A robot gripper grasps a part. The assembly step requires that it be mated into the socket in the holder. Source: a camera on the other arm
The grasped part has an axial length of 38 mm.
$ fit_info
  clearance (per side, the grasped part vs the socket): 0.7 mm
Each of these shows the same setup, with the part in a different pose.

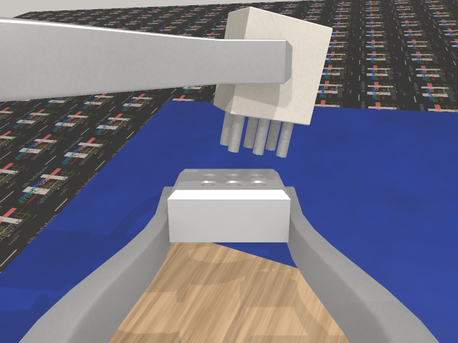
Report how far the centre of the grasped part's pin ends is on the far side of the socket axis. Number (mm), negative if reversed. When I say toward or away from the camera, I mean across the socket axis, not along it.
-1.8

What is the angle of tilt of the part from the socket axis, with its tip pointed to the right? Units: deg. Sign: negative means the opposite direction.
-10

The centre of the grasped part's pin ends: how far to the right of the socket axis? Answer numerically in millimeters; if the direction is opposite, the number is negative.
6.0

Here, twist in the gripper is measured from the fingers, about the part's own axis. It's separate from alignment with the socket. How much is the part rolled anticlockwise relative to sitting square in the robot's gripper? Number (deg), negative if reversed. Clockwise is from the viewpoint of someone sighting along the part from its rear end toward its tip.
18
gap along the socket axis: 10.3 mm

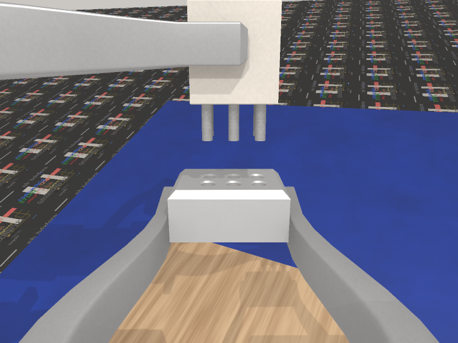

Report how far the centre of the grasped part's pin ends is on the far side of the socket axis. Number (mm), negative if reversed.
0.0

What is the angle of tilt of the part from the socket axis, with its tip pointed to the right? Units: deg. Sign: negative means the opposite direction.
0

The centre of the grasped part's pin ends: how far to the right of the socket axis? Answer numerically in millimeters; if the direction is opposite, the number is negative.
0.0

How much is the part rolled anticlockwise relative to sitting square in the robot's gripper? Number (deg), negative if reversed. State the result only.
0
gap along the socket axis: 13.8 mm

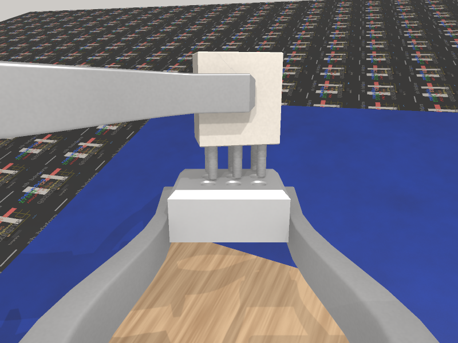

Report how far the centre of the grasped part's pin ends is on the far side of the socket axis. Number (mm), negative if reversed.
4.6

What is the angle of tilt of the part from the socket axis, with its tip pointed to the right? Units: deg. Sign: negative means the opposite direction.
0

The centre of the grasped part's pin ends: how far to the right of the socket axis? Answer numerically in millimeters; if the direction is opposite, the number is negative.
0.5

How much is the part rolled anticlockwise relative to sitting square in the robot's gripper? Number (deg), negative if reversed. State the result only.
0
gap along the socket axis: 0.9 mm

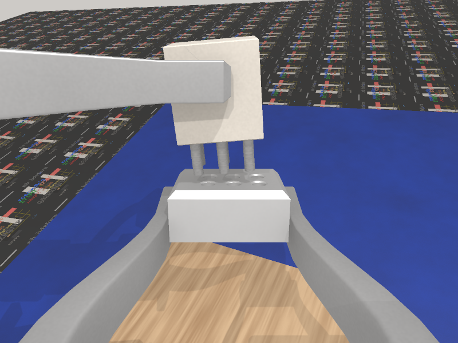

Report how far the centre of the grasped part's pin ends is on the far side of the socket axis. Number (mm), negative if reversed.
0.1

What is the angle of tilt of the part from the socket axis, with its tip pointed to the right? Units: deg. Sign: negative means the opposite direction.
5

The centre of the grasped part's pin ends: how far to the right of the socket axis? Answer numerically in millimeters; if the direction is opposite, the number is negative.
-2.9

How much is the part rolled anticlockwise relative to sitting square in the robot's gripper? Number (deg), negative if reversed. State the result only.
-5
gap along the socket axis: 4.3 mm

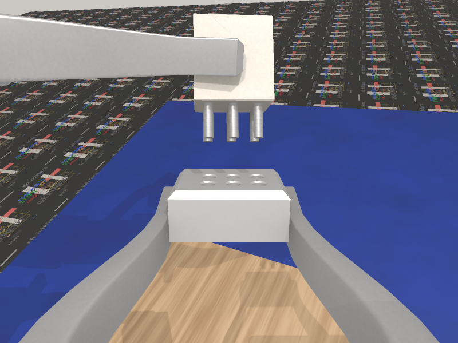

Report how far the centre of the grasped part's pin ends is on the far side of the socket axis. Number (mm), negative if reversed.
5.5

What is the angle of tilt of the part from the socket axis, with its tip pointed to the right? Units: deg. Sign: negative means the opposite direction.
1

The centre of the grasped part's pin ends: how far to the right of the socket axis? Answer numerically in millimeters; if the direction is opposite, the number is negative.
-0.3

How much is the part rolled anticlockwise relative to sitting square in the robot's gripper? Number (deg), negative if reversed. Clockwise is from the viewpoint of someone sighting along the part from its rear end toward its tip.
5
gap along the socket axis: 12.1 mm

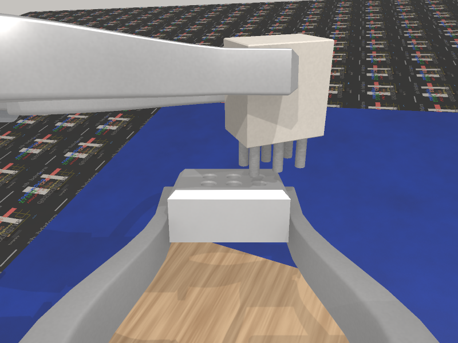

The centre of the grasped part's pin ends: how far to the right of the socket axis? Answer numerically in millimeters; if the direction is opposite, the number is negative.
12.2

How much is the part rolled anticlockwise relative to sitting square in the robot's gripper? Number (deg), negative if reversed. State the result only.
21
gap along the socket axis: 4.9 mm

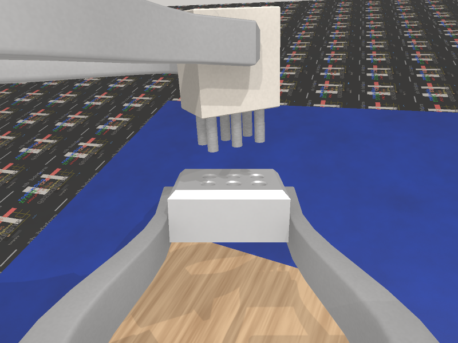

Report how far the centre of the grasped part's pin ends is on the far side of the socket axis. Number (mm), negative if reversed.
0.0

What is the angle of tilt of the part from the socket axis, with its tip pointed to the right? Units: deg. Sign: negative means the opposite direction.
3

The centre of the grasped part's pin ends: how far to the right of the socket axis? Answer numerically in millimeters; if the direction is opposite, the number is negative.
-0.7

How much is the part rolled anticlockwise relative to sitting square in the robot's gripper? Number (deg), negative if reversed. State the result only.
-1
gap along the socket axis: 12.3 mm
